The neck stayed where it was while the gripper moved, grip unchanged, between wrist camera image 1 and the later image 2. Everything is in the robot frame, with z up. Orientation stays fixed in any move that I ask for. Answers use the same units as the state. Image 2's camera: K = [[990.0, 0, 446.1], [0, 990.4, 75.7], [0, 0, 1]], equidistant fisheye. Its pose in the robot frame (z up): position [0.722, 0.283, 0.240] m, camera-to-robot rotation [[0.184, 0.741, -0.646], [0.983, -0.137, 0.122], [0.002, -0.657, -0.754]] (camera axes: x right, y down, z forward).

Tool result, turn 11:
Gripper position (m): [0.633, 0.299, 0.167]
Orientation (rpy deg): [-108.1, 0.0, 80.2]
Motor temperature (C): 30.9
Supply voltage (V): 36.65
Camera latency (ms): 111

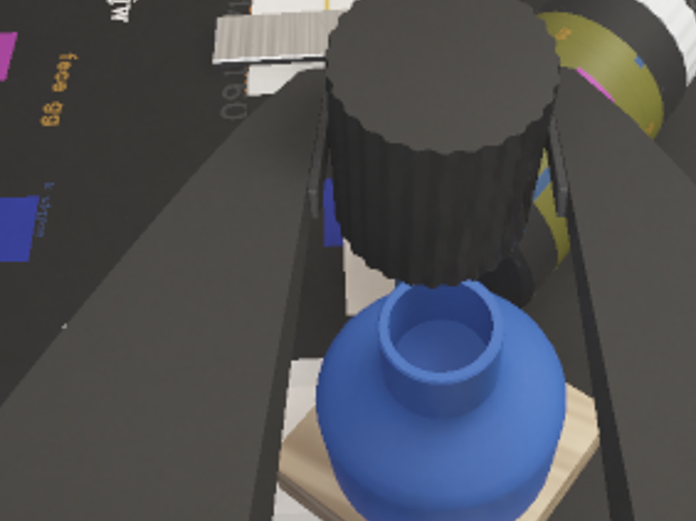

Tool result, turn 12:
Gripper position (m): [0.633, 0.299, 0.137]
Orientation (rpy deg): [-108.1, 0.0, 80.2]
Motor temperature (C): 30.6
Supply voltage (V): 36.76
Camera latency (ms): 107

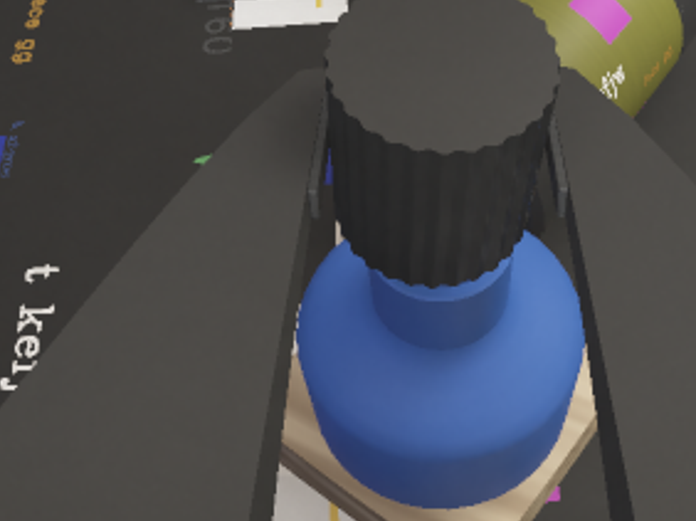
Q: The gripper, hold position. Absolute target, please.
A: [0.633, 0.299, 0.137]
